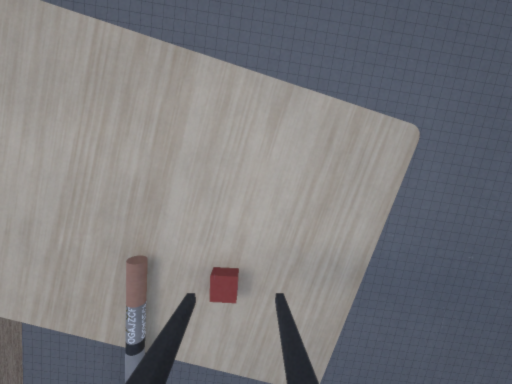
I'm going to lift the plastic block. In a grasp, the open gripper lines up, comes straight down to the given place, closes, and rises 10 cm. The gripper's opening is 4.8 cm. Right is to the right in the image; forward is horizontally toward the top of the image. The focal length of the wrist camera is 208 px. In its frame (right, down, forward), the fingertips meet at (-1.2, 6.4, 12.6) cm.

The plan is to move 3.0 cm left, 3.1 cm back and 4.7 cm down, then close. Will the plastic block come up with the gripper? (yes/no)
no

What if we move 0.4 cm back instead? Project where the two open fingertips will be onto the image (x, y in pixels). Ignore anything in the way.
(196, 303) and (275, 303)

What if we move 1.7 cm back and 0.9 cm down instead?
(200, 312) and (273, 312)

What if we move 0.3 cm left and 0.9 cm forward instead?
(189, 285) and (270, 285)

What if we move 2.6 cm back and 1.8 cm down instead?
(204, 315) and (272, 315)

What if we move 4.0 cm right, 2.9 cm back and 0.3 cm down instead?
(262, 336) and (336, 336)

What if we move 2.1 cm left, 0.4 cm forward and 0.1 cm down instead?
(160, 291) and (240, 291)

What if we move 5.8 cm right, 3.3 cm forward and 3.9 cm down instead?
(283, 224) and (345, 224)
